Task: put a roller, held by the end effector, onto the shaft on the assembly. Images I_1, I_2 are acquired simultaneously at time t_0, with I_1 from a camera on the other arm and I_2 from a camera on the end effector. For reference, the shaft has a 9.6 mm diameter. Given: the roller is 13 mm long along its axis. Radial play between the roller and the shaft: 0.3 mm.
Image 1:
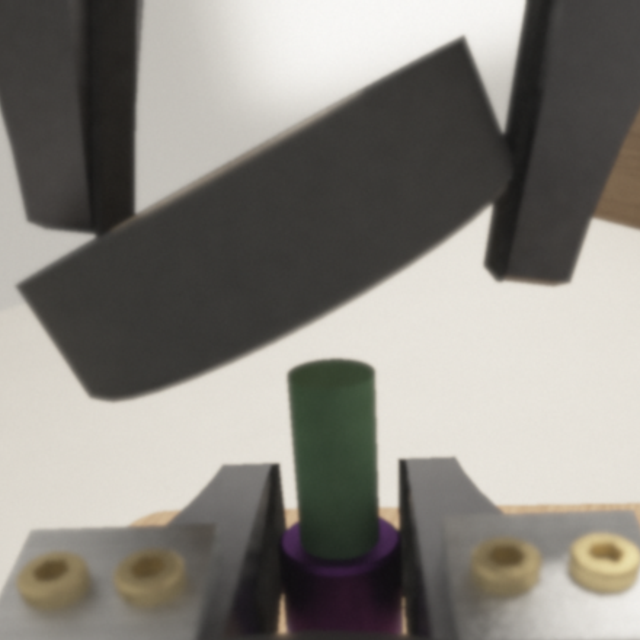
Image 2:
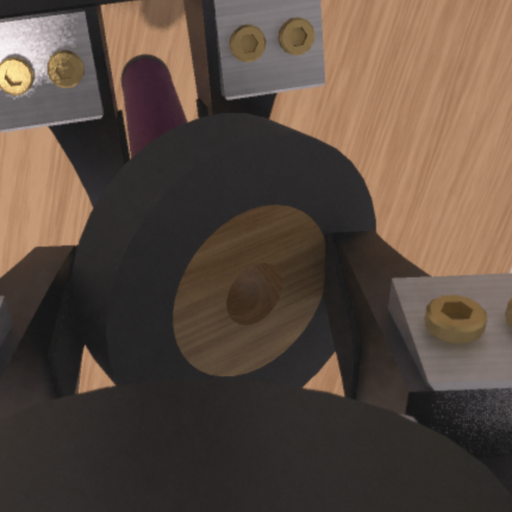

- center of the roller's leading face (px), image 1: [295, 280]
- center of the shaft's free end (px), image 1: [331, 372]
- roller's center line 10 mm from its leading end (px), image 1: [247, 186]
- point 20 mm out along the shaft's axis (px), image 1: [320, 172]
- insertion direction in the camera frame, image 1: [0.04, 0.87, 0.50]
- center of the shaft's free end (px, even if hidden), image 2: [183, 232]
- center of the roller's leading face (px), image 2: [209, 261]
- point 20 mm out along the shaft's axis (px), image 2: [197, 290]
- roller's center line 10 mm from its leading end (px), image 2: [245, 287]
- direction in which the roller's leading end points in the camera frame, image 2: [-0.52, -0.42, 0.74]
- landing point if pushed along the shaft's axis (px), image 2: [202, 235]
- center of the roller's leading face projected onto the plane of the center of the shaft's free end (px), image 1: [302, 370]

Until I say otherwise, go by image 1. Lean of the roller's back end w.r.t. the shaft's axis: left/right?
left

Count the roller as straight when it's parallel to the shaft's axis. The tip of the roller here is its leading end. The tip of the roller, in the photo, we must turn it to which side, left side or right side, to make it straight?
left

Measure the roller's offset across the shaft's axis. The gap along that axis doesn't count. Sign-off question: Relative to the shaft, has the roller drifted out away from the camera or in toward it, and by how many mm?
Out away from the camera, 1 mm

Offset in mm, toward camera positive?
-1 mm

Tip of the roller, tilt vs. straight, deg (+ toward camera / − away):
4°

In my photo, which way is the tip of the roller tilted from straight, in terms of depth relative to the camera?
Toward the camera
